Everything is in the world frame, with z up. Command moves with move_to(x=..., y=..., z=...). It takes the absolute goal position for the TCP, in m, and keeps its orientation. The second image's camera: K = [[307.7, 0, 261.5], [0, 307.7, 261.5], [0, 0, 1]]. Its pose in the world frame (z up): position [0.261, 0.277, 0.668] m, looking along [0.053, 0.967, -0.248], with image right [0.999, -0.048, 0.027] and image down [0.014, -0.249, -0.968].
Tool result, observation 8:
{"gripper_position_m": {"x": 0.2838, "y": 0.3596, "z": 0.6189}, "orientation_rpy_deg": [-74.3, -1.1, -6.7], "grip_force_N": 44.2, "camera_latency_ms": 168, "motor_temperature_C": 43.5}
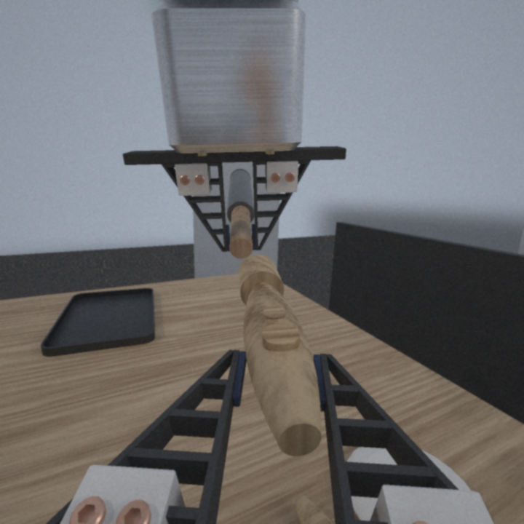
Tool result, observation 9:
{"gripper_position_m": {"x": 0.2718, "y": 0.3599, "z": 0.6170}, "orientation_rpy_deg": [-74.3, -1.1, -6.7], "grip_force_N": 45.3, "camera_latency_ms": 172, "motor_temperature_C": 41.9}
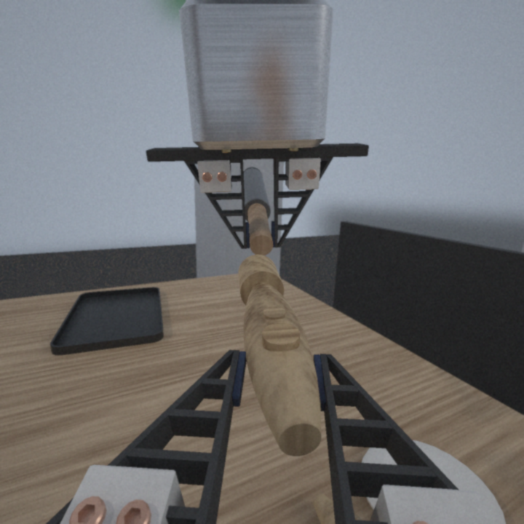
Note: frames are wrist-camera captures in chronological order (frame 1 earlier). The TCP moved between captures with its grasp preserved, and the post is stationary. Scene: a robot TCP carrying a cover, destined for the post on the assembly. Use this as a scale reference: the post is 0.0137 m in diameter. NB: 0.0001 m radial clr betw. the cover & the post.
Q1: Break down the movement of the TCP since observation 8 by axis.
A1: {"x": -0.0120, "y": 0.0003, "z": -0.0019}
